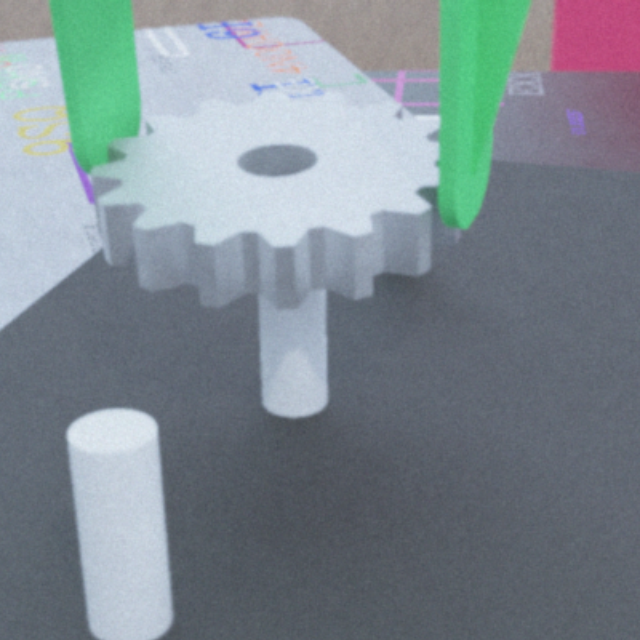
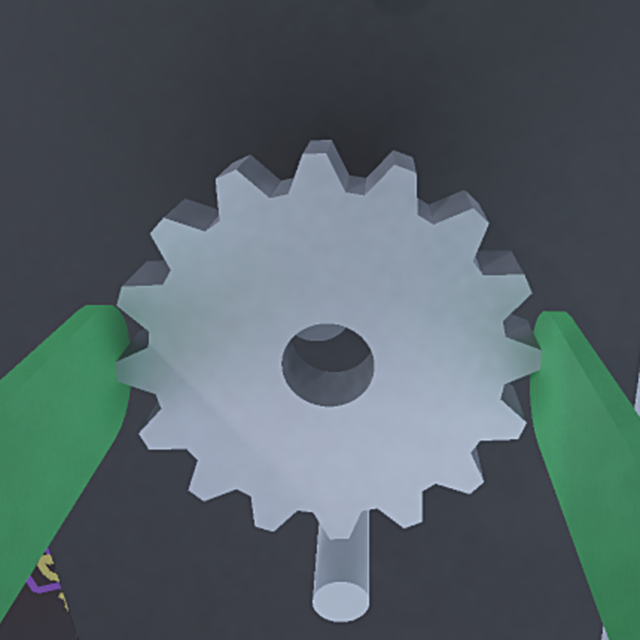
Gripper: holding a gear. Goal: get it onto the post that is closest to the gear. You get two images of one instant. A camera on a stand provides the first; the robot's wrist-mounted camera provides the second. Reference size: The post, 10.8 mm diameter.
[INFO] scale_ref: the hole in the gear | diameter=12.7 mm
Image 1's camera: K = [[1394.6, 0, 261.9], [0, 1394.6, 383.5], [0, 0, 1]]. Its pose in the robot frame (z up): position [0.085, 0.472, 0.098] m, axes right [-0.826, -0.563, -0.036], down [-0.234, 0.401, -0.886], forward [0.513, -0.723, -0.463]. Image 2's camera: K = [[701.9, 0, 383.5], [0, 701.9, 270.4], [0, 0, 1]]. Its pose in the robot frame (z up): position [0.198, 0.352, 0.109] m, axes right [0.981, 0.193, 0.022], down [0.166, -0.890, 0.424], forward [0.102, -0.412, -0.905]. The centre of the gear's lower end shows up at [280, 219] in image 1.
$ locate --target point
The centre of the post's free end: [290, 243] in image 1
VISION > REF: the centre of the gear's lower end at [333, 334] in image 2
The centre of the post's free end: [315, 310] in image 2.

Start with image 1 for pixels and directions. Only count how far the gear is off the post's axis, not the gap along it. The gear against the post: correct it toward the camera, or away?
toward the camera
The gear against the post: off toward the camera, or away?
away
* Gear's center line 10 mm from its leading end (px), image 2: [328, 365]
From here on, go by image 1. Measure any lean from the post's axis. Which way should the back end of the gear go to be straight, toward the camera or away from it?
Away from the camera, by 5.4°.
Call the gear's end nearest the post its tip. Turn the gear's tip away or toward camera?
toward
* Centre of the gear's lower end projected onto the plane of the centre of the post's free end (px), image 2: [333, 324]
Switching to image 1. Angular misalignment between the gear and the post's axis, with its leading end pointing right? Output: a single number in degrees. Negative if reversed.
1.0
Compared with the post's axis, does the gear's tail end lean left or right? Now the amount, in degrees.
Left, 1.0°
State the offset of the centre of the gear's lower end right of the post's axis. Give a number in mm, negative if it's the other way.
-1.5
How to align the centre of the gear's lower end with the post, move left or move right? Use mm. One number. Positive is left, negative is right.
-1.5
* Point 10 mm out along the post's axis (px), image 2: [311, 344]
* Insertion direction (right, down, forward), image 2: [-0.02, -0.42, 0.91]
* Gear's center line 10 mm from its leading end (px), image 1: [277, 161]
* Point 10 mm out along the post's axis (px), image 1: [288, 183]
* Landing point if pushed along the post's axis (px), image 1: [281, 236]
